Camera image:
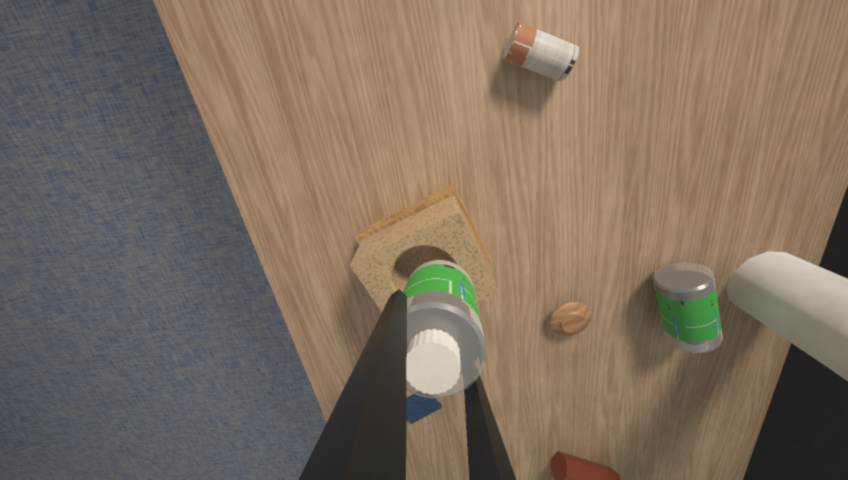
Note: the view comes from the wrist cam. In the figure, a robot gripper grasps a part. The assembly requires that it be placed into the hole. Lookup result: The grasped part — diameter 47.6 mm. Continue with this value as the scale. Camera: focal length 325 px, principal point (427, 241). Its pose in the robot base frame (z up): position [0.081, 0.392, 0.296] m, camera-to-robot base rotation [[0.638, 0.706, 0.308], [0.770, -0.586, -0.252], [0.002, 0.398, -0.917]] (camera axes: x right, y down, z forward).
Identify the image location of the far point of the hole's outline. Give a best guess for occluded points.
(425, 304)
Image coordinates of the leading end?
(439, 292)
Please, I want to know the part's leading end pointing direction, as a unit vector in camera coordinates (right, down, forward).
[0.07, -0.18, 0.98]
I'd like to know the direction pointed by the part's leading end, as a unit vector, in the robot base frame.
[0.22, -0.09, -0.97]
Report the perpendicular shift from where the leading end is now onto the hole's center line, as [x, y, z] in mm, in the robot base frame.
[-0.4, -13.8, 0.0]
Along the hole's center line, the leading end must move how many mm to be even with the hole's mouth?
36.4 mm
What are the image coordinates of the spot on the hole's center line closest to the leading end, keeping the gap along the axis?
(424, 302)
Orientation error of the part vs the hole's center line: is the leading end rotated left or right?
right
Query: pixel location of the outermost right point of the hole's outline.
(457, 276)
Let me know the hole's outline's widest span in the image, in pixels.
65 px
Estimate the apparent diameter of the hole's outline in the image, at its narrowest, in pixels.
57 px
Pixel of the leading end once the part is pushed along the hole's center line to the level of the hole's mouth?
(438, 267)
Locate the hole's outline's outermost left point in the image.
(392, 277)
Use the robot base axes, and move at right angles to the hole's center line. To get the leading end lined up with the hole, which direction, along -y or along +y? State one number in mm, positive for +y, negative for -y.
-13.8
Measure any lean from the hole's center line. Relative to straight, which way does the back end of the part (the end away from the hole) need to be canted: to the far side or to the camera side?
Far side
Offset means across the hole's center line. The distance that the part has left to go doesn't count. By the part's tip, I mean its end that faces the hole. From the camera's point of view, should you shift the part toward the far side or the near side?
The far side
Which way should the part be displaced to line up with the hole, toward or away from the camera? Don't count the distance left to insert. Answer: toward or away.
away
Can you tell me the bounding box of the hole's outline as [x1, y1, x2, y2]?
[392, 247, 457, 304]
